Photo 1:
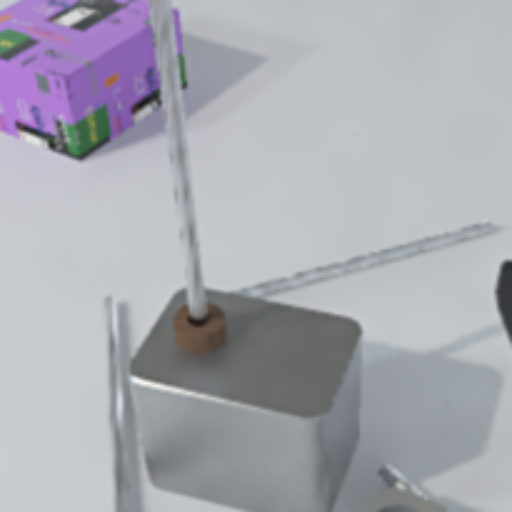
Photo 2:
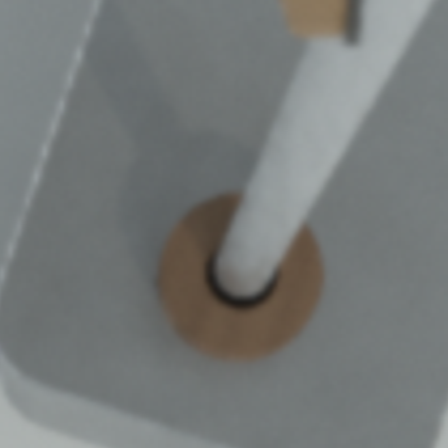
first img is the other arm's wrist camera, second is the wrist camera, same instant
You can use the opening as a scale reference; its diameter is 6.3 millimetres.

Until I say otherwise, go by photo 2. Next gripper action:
It's lined up and straight, so guide it straight in.
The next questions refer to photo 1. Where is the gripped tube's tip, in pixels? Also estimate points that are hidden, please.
(198, 313)
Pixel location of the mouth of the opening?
(199, 318)
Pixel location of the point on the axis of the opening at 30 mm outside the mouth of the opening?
(187, 224)
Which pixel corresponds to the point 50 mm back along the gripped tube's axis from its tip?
(177, 144)
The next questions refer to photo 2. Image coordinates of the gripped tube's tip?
(242, 269)
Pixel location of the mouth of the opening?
(242, 273)
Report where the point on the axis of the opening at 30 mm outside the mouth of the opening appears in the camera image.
(269, 218)
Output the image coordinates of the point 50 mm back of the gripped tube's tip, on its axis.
(294, 166)
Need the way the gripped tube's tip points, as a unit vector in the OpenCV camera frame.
[-0.06, 0.02, 1.00]
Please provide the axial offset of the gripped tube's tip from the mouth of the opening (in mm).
2 mm
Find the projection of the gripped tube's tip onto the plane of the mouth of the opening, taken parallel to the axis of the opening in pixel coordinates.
(241, 272)
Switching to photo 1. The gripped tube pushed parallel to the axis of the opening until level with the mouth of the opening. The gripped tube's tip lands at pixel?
(199, 318)
